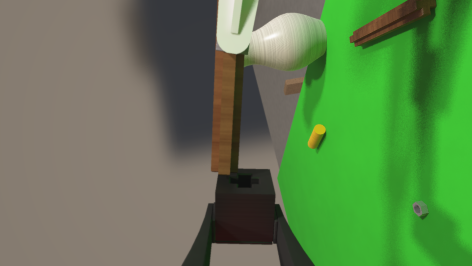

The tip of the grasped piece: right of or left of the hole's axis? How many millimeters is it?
9.9 mm left

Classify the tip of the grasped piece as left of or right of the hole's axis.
left

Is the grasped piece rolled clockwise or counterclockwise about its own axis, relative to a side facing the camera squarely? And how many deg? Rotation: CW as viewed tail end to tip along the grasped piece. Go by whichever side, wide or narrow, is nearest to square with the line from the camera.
2 degrees clockwise

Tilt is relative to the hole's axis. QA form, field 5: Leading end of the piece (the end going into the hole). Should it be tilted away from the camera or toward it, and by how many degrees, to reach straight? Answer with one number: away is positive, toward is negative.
6°

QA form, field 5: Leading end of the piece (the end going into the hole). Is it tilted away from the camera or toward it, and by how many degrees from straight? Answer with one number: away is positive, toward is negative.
-6°

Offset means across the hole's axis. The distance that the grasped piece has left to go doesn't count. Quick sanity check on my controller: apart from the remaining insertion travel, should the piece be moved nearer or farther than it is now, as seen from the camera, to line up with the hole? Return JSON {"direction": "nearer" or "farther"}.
{"direction": "nearer"}

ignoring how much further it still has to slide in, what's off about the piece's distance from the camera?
it's too far

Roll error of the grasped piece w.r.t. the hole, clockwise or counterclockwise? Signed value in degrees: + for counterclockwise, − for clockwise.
0

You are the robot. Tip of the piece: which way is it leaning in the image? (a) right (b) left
b

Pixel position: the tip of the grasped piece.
x=224, y=171

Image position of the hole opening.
x=244, y=180

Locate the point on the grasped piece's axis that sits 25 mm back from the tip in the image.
x=226, y=121

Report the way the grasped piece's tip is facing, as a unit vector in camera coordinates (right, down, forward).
[-0.05, 0.98, 0.20]

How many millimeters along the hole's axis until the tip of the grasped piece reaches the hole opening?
2.5 mm

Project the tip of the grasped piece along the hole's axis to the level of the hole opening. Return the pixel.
x=224, y=175
